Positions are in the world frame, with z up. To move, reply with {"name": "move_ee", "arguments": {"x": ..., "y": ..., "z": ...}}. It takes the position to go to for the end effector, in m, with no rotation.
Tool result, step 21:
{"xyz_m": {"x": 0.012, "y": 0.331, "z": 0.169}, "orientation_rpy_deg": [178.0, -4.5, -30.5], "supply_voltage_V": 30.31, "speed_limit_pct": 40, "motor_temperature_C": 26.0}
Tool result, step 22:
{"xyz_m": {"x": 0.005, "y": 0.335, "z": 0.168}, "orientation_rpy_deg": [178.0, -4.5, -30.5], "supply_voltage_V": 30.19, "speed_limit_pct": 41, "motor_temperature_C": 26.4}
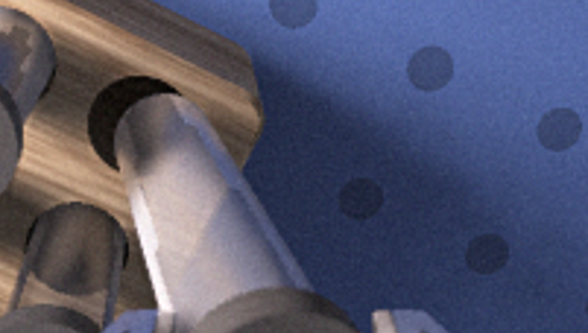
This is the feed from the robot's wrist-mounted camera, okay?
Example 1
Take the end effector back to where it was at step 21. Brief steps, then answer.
Now at {"x": 0.005, "y": 0.335, "z": 0.168}
Move by {"x": 0.007, "y": -0.004, "z": 0.001}
x: 0.005 + 0.007 = 0.012
y: 0.335 - 0.004 = 0.331
z: 0.168 + 0.001 = 0.169
Answer: {"name": "move_ee", "arguments": {"x": 0.012, "y": 0.331, "z": 0.169}}
